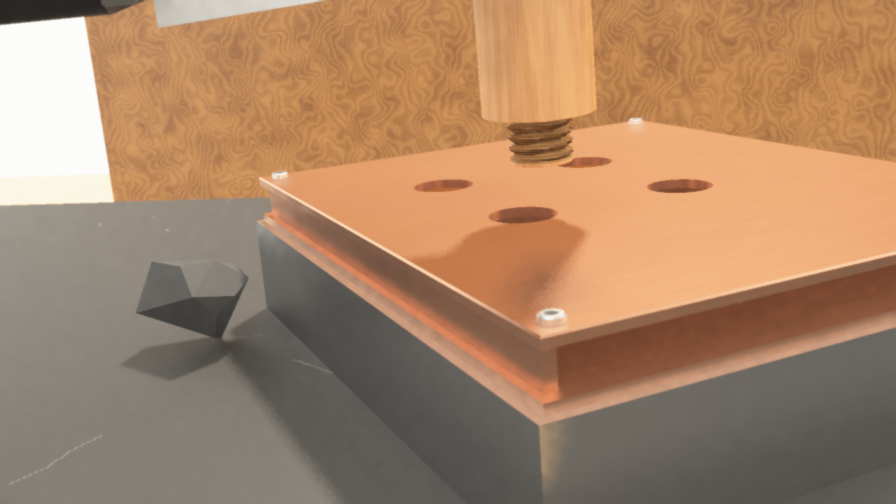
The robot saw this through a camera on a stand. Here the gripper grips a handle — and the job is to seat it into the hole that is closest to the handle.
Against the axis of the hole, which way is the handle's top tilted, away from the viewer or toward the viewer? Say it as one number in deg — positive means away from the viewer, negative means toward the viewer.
-1
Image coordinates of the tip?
[541, 160]
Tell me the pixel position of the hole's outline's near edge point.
[522, 223]
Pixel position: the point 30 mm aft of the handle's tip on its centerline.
[533, 36]
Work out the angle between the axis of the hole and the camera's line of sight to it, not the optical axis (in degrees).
77°
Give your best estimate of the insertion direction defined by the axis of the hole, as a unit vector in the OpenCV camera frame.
[0.07, 0.96, 0.26]
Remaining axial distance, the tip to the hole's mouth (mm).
13.3 mm
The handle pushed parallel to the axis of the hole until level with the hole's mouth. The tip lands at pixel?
[544, 214]
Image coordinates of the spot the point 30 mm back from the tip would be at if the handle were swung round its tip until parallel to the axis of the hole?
[535, 35]
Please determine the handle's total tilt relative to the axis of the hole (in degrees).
2°
